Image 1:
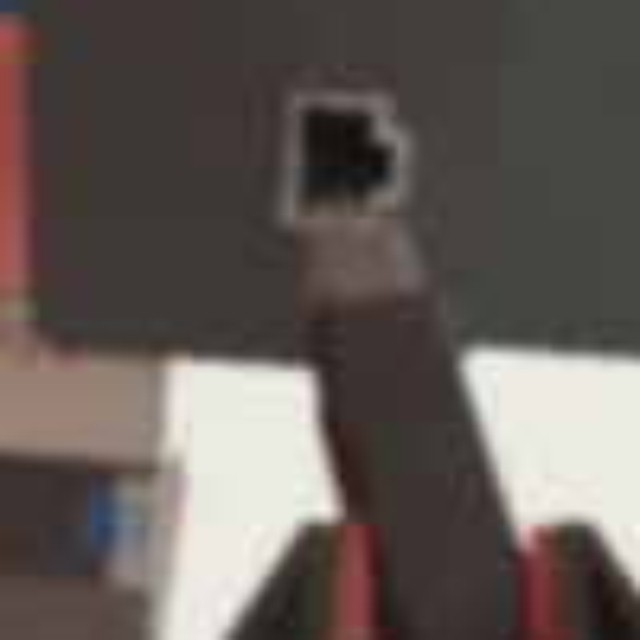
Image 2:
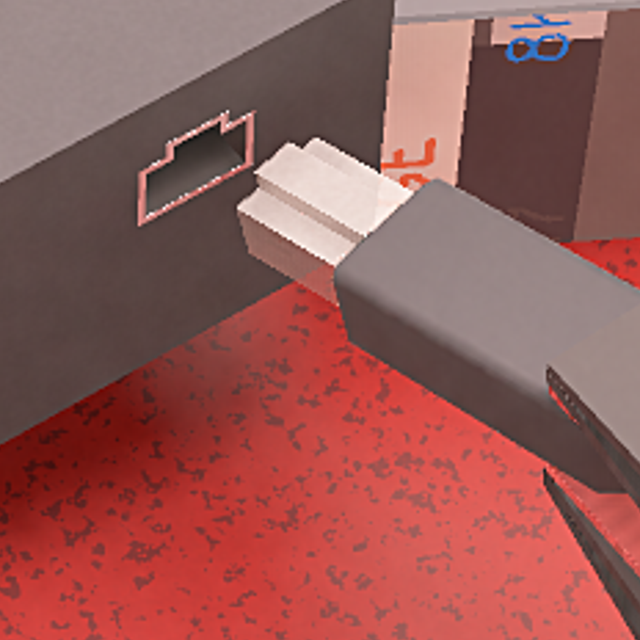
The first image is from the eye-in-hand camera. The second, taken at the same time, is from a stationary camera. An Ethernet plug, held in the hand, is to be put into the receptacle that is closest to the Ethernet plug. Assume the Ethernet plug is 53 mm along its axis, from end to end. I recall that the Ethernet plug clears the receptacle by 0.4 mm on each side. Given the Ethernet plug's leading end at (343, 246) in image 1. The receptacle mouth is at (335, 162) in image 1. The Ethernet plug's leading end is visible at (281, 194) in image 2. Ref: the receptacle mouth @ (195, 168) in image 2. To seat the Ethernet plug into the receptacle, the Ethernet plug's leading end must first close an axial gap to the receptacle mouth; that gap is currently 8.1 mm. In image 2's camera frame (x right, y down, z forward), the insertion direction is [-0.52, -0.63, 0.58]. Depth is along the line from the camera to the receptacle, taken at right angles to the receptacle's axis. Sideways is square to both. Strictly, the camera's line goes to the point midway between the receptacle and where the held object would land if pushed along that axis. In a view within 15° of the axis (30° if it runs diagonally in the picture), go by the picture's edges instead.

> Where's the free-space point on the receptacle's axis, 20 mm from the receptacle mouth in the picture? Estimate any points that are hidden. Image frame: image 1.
(323, 266)
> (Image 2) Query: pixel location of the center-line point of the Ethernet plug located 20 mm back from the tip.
(429, 280)
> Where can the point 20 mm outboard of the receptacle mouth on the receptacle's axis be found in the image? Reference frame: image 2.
(313, 305)
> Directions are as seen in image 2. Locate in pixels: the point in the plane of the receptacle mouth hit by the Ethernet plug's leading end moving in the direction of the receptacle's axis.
(233, 139)
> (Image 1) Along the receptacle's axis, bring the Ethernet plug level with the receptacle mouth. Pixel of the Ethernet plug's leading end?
(347, 205)
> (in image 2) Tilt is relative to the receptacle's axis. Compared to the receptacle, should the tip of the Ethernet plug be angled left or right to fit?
Right.
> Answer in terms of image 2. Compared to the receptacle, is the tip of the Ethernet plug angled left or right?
Left.
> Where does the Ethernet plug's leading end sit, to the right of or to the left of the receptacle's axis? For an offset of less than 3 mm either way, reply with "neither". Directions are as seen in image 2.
right
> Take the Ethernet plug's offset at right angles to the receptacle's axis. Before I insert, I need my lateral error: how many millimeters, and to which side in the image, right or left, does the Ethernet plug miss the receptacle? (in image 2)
4.8 mm, right
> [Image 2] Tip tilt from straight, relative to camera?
9° away from the camera.
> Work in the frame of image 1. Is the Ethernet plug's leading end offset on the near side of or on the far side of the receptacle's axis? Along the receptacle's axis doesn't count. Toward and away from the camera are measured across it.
far side
